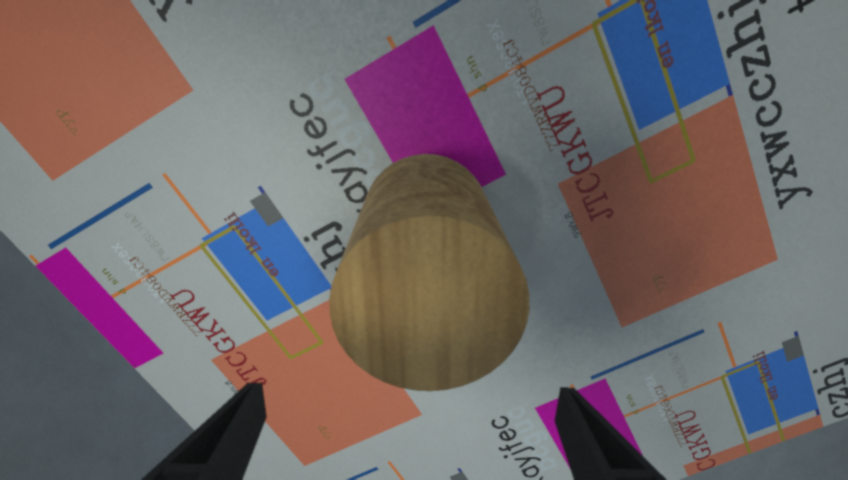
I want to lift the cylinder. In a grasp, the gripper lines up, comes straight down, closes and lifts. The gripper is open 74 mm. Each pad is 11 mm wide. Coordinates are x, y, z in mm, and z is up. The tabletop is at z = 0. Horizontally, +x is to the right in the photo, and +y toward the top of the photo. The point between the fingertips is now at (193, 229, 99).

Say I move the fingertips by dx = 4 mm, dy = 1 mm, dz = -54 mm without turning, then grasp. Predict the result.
It's held firmly, and lifts cleanly.

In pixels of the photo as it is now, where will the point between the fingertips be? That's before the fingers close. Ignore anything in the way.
(425, 295)
